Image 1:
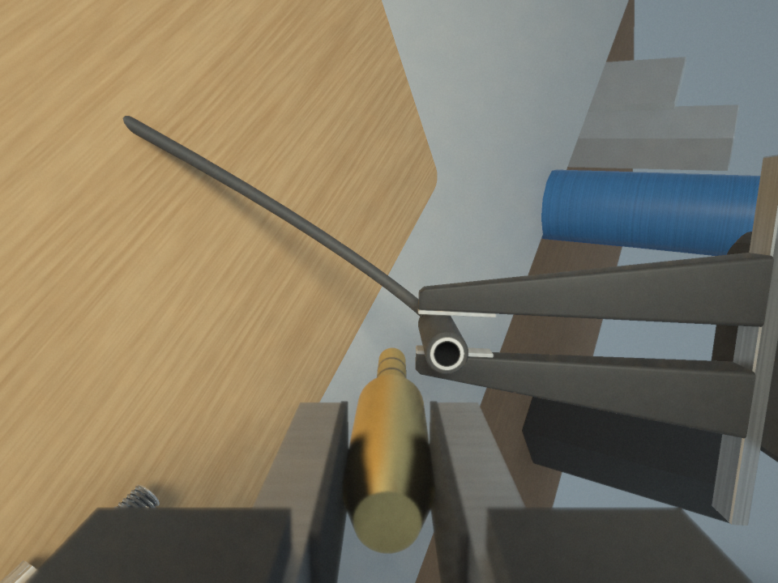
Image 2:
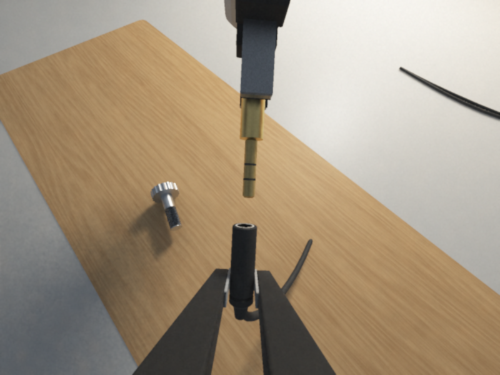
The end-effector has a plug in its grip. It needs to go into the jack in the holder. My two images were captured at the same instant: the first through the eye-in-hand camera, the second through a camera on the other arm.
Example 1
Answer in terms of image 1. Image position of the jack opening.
(447, 353)
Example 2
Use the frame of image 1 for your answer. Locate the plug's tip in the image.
(392, 359)
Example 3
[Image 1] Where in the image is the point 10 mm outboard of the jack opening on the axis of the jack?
(451, 365)
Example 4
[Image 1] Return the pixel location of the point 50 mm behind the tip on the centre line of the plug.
(389, 457)
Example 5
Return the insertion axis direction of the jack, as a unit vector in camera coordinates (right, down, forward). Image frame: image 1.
[0.00, -0.16, 0.99]
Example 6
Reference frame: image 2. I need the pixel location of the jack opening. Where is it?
(244, 225)
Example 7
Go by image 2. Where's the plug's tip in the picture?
(248, 197)
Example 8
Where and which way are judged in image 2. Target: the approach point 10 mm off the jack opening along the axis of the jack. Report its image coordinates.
(245, 203)
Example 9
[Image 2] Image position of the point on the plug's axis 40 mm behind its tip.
(252, 119)
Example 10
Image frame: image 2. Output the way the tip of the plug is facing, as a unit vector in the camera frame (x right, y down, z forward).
[-0.05, 1.00, 0.03]
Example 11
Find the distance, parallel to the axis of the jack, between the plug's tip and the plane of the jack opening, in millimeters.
11.3 mm
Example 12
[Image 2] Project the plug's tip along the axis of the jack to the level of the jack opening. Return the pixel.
(247, 219)
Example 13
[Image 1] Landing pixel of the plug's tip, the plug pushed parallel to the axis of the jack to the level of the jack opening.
(391, 347)
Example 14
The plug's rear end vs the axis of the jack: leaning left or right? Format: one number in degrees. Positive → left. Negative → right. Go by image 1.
+1
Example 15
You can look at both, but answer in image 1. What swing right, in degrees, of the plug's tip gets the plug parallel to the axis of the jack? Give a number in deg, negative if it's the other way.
-1
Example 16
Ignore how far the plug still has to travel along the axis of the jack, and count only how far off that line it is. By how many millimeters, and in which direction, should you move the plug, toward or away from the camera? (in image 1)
4.7 mm away from the camera
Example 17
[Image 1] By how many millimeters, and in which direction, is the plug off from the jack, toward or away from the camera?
4.7 mm toward the camera
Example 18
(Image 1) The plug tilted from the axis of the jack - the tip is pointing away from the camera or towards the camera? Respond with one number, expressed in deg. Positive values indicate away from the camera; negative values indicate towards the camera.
0
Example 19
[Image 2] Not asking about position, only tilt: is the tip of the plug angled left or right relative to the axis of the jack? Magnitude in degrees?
0°
